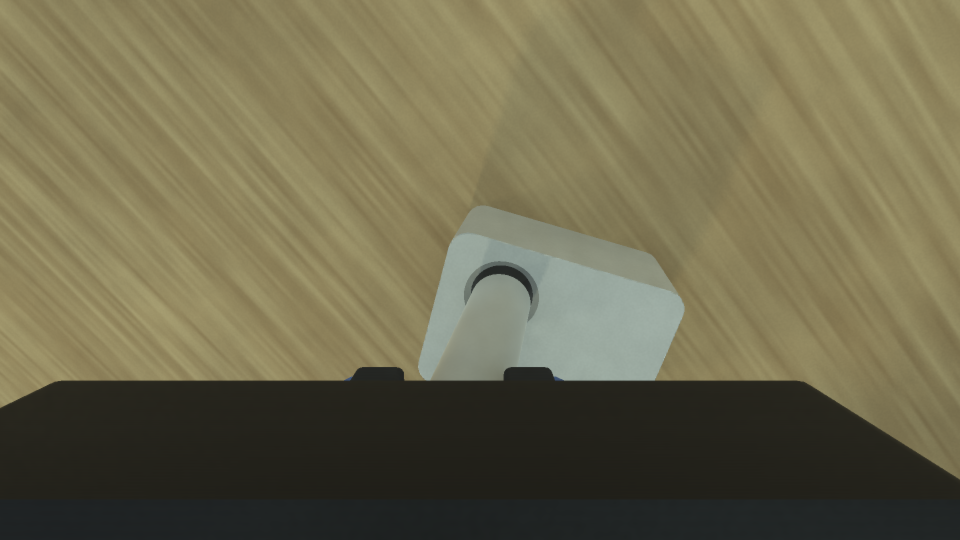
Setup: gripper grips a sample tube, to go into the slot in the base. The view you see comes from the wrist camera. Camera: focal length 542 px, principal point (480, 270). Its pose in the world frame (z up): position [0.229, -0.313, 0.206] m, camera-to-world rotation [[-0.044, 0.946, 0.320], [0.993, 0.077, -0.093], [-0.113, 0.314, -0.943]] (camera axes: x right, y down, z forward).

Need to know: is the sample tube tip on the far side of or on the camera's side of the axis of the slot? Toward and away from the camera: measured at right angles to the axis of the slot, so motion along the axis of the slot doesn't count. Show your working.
Tip at (500, 300), slot at (501, 297)
Gap along the axis ≈ 0.8 mm
Pushed straight in, it lands at (501, 299)
Its miss has a component of 2.8 px away from the camera
Scale that way ≈ 2.88 px/mm
Offset = 2.8 / 2.88 = 1.0 mm
Final answer: far side

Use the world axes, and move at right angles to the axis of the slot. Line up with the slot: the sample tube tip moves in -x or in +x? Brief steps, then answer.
Move right ≈ -0.2 mm, along [0.14, 0.99, 0.00]
Move away from the camera ≈ -1.0 mm, along [0.99, -0.14, 0.00]
x: -0.2 × 0.14 + -1.0 × 0.99 = -1.0 mm
Final answer: -x

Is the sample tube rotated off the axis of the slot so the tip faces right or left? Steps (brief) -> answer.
Tip at (500, 300)
30 mm back along its center line: (485, 345)
If it were straight, that would be at (492, 341)
The difference has a component of 5.6 px left
At about 3.7 px/mm, that's 5.6 / 3.7 = 1.5 mm
Its rear end leans asin(1.5 / 30) = 3° that way, so its tip points right
Final answer: right

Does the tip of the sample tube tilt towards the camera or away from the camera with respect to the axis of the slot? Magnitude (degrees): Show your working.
If it were straight, the sample tube would be seen about 22° from end-on
It's seen about 25° from end-on
Its rear end leans 25 - 22 = 3° away from the camera, so its tip points towards the camera
Final answer: towards, 3 deg

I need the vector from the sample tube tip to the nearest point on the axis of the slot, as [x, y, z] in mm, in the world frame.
[-1.0, 0.0, 0.0]

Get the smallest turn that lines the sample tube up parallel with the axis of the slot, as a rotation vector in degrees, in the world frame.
[-3, -3, 0]

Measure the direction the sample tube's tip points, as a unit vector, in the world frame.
[-0.04, 0.06, -1.00]
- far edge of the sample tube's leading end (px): (496, 324)
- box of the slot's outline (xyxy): [470, 267, 532, 325]
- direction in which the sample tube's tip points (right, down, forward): [0.17, -0.35, 0.92]
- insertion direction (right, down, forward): [0.11, -0.31, 0.94]
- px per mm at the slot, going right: 3.1
